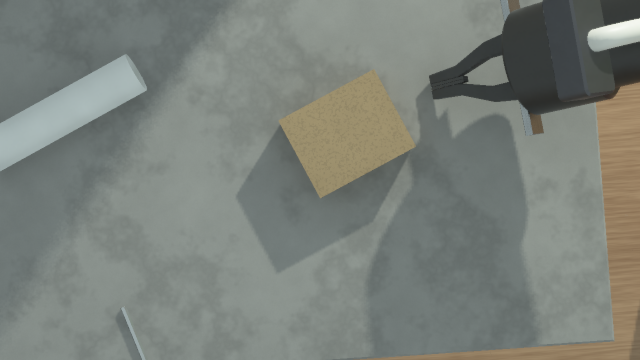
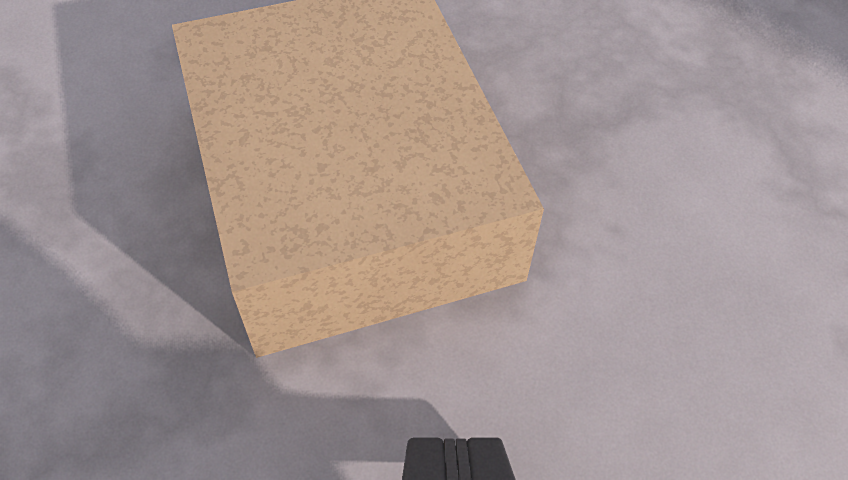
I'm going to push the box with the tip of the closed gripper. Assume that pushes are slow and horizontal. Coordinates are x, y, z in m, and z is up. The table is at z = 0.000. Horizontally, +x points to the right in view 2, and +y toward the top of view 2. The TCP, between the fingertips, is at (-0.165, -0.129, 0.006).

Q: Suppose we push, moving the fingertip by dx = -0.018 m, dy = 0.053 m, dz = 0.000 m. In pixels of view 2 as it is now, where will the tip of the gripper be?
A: (382, 254)

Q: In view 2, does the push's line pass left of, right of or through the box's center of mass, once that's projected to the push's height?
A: Through it

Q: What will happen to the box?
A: It slides along with almost no turn.
